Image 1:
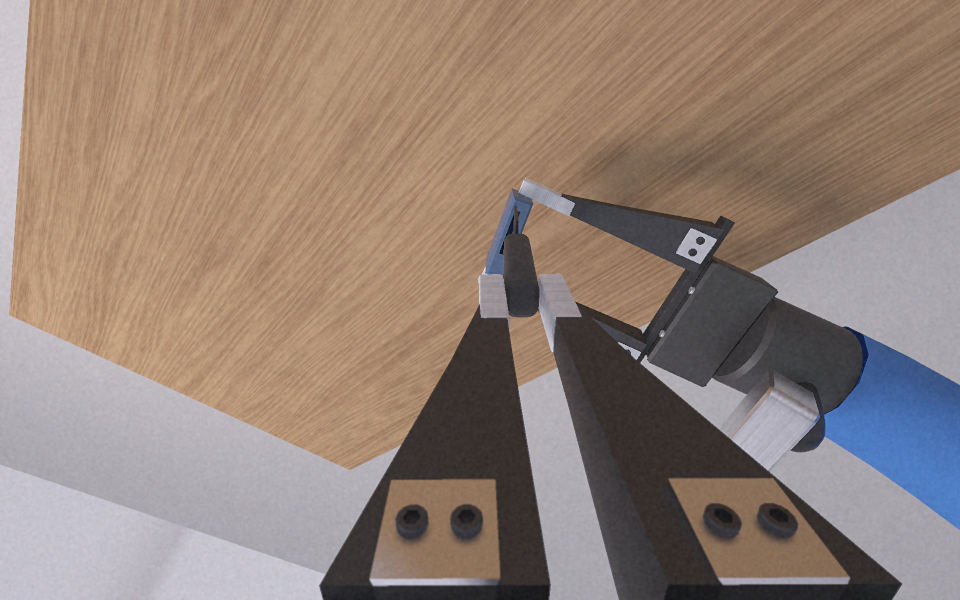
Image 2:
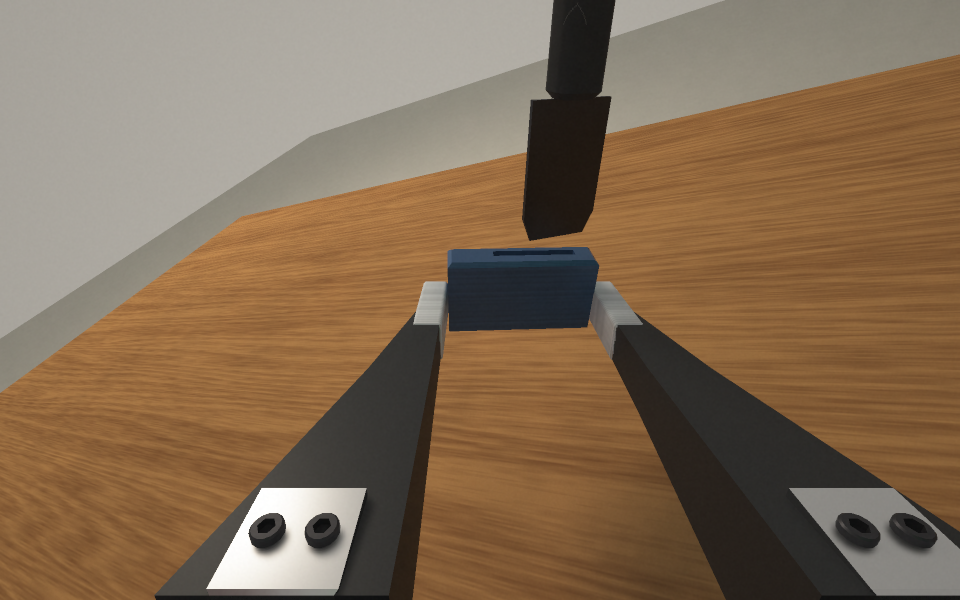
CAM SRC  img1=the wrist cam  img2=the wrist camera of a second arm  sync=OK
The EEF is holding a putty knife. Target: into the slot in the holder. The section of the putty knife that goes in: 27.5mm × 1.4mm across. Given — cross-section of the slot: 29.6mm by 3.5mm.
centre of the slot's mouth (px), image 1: (509, 233)
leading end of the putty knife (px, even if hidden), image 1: (514, 225)
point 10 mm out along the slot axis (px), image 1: (510, 237)
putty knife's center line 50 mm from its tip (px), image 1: (516, 250)
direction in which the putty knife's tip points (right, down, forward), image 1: [0.06, -0.40, 0.92]
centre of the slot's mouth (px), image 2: (533, 252)
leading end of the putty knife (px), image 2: (555, 235)
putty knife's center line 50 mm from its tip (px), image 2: (574, 78)
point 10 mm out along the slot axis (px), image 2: (536, 227)
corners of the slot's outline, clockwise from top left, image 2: (492, 251), (573, 249), (575, 254), (493, 255)
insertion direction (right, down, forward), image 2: [-0.01, 0.83, 0.55]
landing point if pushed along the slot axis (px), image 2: (553, 252)
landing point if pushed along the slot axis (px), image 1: (513, 222)
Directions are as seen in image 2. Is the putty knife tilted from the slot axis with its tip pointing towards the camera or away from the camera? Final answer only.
towards
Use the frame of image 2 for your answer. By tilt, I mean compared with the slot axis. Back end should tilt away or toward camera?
toward
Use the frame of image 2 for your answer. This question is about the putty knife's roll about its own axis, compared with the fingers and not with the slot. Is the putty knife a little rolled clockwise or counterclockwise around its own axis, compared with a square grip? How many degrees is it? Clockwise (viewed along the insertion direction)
0.0 degrees
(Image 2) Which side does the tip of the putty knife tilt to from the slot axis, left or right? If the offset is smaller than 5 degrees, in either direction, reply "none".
none
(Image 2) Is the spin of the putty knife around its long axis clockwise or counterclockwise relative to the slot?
counterclockwise
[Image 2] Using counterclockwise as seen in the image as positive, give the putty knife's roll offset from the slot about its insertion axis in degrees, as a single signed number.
19.1
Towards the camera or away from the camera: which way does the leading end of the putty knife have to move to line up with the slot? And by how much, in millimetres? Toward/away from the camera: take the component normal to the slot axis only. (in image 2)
towards, 1.6 mm
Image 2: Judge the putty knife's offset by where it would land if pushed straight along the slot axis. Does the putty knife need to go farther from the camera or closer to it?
Closer to the camera, by 1.6 mm.
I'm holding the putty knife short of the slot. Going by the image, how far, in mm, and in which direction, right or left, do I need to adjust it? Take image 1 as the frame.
3.8 mm, left
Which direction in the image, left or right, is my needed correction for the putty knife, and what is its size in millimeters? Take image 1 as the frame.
Left, 3.8 mm
